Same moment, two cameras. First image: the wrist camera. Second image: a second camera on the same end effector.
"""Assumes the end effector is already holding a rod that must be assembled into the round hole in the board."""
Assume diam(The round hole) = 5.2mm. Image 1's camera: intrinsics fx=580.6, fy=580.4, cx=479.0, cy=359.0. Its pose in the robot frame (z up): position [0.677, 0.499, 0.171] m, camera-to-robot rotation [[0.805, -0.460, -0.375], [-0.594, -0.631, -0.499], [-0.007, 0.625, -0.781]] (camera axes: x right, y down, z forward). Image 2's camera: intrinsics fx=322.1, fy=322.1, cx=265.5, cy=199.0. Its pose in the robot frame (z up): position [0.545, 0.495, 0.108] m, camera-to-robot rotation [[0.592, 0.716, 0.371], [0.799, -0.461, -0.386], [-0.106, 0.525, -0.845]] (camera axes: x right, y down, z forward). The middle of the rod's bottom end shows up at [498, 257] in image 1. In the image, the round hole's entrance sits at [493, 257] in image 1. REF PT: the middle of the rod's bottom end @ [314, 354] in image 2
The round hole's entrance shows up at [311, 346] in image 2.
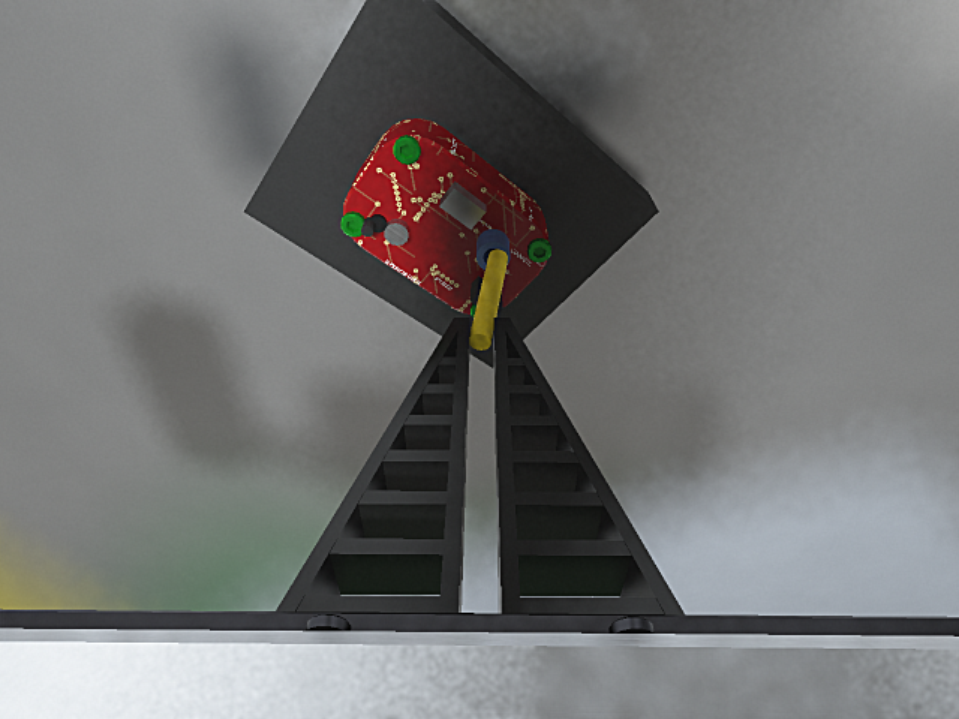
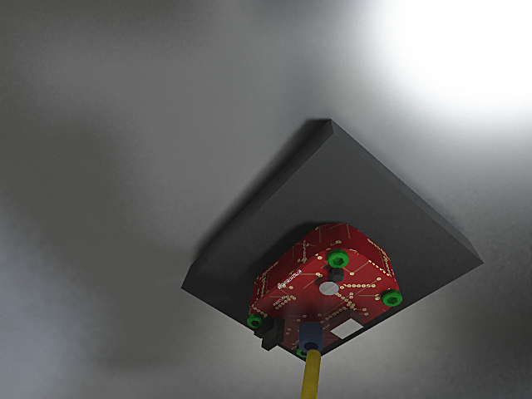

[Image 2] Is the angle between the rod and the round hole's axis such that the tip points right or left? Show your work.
Tip at [314, 354]
10 mm back along its center line: [310, 379]
If it were straight, that would be at [314, 383]
The difference has a component of 3.8 px left
At about 3.09 px/mm, that's 3.8 / 3.09 = 1.2 mm
Its tail end leans asin(1.2 / 10) = 7° that way, so its tip points right
=> right
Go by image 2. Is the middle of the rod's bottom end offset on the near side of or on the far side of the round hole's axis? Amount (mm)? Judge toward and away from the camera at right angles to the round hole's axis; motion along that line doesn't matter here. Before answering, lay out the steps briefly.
Image 2: tip at [314, 354], round hole at [311, 346]
Image 1: tip at [498, 257], round hole at [493, 257]
Let g be the gap along the axis, d the offset away from image 2's camera, and s the offset to the right in image 2
s ≈ 1.0 mm
In image 2 it looks 2.6 mm out along the axis: 0.83 g + 0.56 d = 2.6
In image 1 it looks 1.3 mm across the axis (right is positive): 1.0 d - 0.05 s = 1.3
Solving: g = 2.2 mm, d = 1.4 mm
=> far side, 1.4 mm
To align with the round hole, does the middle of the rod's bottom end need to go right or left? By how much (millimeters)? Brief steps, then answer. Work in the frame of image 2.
Tip at [314, 354], round hole at [311, 346]
Gap along the axis ≈ 2.2 mm
Pushed straight in, it lands at [313, 349]
Its miss has a component of 2.8 px right
Scale that way ≈ 2.81 px/mm
Offset = 2.8 / 2.81 = 1.0 mm
=> left, 1.0 mm
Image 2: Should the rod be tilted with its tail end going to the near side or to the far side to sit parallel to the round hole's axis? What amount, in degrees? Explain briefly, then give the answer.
If it were straight, the rod would be seen about 57° from end-on
It's seen about 48° from end-on
Its tail end leans 57 - 48 = 9° to the near side, so its tip points to the far side
=> far side, 9°
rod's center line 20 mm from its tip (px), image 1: [486, 309]
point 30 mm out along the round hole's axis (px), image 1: [494, 324]
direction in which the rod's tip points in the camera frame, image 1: [0.16, -0.72, 0.68]
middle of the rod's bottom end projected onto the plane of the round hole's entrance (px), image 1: [498, 253]
